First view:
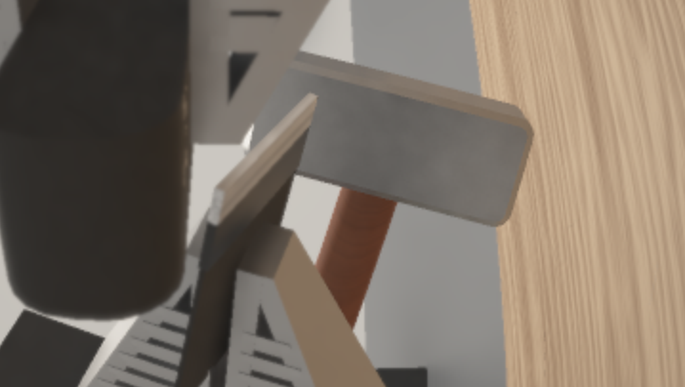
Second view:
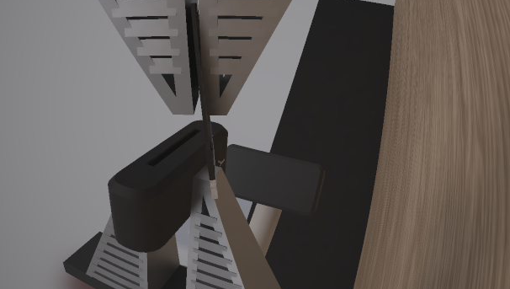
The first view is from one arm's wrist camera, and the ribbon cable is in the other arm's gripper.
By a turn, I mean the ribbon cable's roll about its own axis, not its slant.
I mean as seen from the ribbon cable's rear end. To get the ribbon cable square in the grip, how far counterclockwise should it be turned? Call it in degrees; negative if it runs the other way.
-7

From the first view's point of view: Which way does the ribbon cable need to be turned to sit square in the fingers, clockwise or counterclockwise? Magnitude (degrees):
Counterclockwise, 7°

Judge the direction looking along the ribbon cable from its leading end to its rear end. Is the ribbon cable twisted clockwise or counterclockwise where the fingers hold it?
Clockwise

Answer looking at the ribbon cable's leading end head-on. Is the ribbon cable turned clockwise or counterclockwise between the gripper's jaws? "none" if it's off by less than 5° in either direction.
Clockwise
